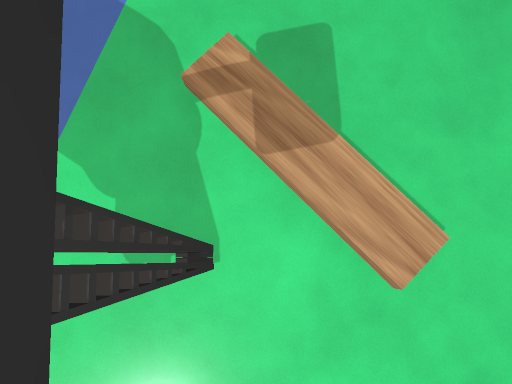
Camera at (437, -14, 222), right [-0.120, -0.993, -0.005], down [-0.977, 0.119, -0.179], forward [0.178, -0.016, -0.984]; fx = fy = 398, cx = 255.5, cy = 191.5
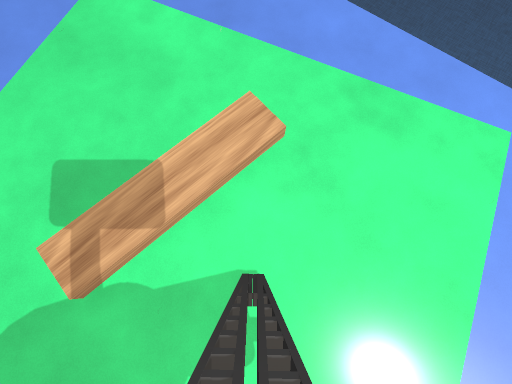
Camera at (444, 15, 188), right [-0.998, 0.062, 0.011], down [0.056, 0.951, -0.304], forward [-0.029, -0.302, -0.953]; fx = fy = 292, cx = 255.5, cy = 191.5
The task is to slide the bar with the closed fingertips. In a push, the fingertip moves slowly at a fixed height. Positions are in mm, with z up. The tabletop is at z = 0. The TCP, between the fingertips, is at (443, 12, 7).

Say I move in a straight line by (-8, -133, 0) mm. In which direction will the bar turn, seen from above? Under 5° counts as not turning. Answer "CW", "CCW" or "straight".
CCW
